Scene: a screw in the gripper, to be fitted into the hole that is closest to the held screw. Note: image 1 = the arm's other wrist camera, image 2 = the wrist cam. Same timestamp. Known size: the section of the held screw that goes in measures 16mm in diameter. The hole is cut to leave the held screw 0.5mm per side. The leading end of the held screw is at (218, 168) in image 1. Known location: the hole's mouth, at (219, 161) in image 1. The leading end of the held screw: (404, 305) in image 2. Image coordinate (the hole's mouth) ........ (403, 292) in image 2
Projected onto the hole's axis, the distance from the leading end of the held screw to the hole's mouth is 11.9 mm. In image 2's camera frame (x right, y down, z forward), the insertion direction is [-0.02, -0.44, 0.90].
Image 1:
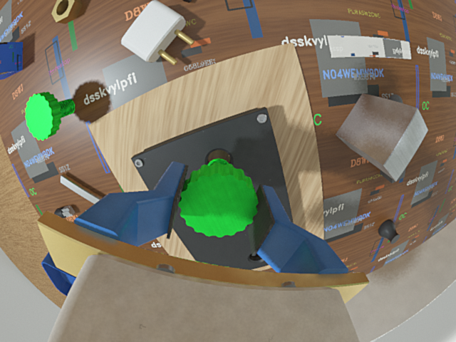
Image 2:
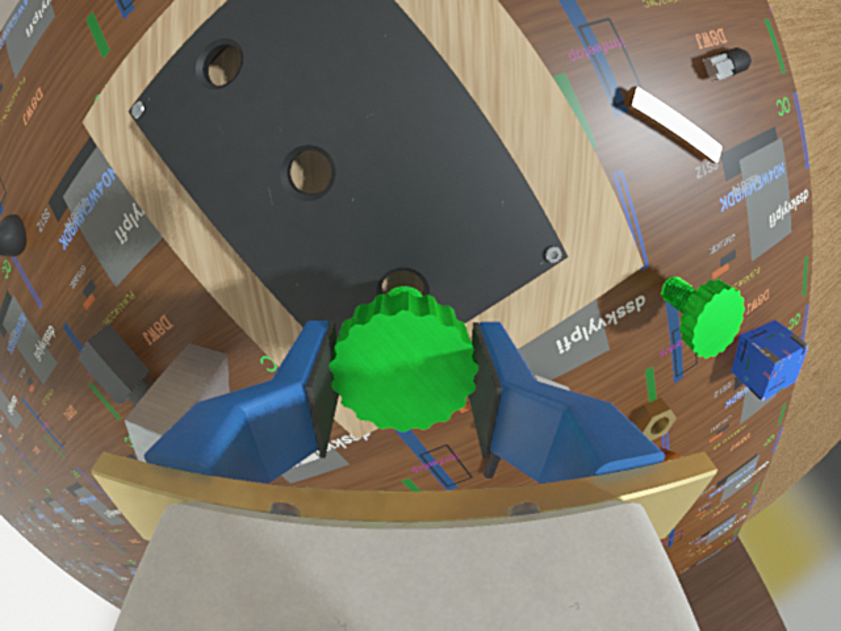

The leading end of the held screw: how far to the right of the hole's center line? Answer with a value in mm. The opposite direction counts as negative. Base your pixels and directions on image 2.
0
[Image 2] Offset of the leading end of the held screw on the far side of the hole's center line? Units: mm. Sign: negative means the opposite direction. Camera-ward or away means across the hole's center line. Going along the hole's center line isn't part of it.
0
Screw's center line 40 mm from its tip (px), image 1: (218, 204)
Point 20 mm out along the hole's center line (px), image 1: (219, 174)
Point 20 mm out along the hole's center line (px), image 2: (402, 315)
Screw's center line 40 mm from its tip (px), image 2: (403, 369)
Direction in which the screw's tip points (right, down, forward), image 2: [-0.02, -0.44, 0.90]
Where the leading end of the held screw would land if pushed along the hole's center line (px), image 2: (404, 292)
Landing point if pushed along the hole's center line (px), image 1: (218, 161)
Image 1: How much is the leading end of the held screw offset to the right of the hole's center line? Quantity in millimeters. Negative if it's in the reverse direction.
0
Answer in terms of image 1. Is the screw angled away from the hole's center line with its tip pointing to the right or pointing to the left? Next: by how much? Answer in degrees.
0 deg
